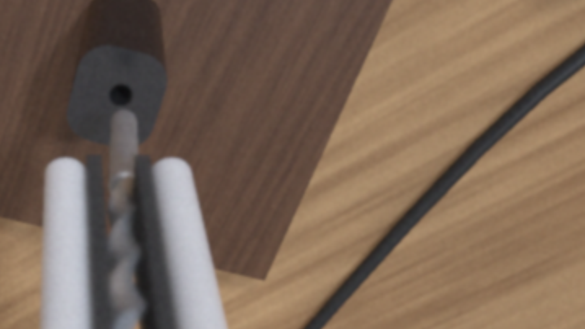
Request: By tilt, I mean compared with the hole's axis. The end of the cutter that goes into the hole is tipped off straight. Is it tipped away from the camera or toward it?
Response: away
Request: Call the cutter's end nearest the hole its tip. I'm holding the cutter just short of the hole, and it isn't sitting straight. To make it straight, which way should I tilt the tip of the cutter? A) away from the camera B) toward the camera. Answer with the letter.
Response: B
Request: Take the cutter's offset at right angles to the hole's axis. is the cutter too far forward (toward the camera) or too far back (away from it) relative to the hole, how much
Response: too far forward, 2 mm
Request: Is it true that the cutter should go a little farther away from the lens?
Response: Yes
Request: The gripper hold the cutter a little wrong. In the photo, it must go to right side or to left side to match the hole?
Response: Left side
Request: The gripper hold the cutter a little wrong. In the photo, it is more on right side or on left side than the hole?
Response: Right side
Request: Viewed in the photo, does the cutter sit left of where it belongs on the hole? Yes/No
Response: No
